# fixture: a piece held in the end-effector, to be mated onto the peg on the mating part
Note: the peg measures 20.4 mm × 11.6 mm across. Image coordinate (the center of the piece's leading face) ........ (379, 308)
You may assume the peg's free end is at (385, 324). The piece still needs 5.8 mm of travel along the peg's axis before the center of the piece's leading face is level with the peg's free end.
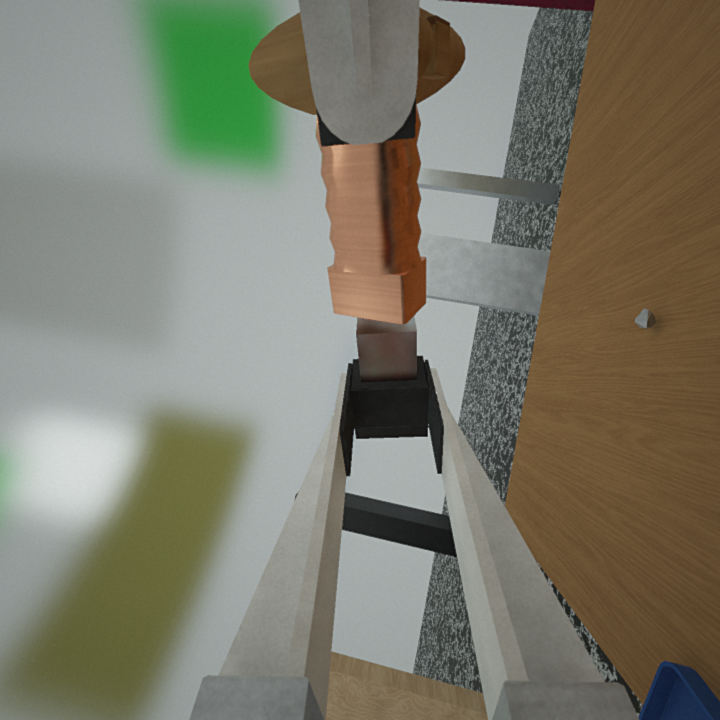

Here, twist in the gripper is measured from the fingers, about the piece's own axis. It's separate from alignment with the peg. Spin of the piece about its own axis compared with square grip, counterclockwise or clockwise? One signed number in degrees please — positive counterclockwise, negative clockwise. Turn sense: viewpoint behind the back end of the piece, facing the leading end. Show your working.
Across its leading end, its midline runs from (346, 303) to (417, 313)
Square in the fingers, that would run from (340, 311) to (420, 305)
So it's rolled about 28° clockwise
So: -28
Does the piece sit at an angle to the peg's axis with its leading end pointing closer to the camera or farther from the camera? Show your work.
If it were straight, the piece would be seen about 62° from end-on
It's seen about 66° from end-on
Its back end leans 66 - 62 = 4° farther from the camera, so its leading end points closer to the camera
So: Closer
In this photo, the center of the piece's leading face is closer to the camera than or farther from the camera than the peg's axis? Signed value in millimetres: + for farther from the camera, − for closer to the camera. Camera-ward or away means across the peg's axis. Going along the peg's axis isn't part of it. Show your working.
Leading end at (379, 308), peg at (385, 324)
Gap along the axis ≈ 5.8 mm
Pushed straight on, it lands at (380, 323)
Its miss has a component of 1.2 px farther from the camera
Scale that way ≈ 1.47 px/mm
Offset = 1.2 / 1.47 = 0.8 mm
So: 0.8
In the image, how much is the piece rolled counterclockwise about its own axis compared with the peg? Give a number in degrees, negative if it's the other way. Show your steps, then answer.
Across its leading end, its midline runs from (346, 303) to (417, 313)
Matched to the peg, that would run from (340, 311) to (420, 305)
So it's rolled about 28° clockwise
So: -28
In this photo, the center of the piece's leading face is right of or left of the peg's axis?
Left
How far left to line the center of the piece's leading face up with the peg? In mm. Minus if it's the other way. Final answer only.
-1.8
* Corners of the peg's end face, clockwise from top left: (357, 317), (414, 314), (417, 331), (355, 334)
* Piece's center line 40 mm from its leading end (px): (370, 176)
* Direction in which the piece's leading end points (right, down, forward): [0.09, 0.85, 0.52]
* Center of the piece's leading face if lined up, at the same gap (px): (385, 309)
